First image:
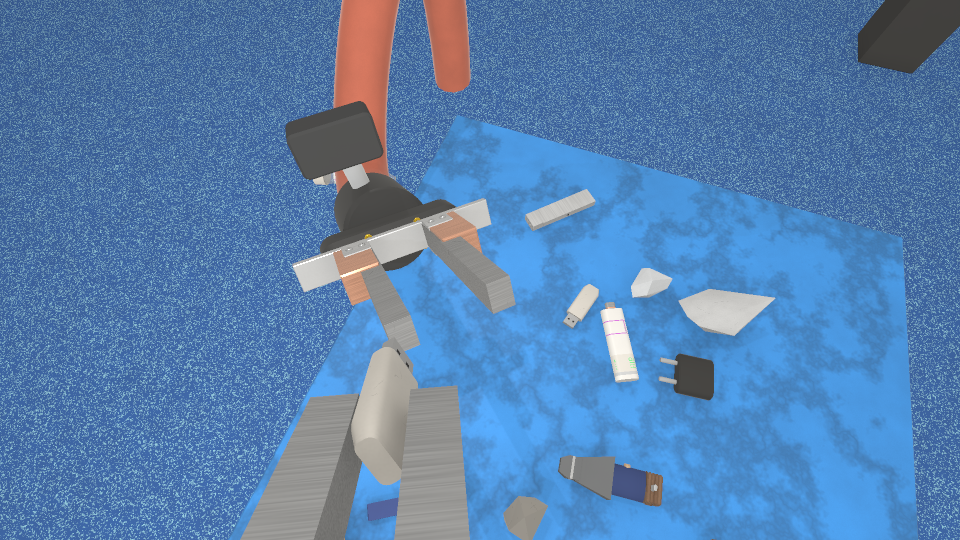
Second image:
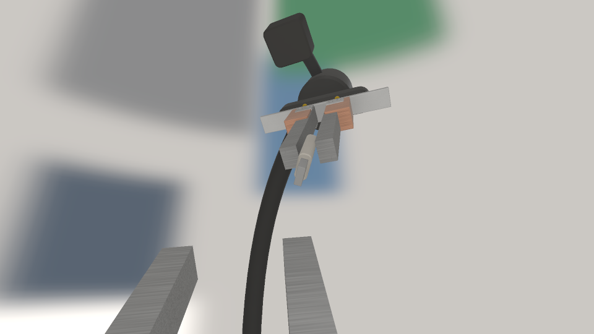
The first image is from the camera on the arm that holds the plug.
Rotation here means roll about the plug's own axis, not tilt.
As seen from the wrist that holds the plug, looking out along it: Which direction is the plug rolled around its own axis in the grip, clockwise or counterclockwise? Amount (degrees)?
27 degrees counterclockwise
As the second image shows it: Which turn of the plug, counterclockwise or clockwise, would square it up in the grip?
Counterclockwise
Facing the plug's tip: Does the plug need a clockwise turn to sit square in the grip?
No
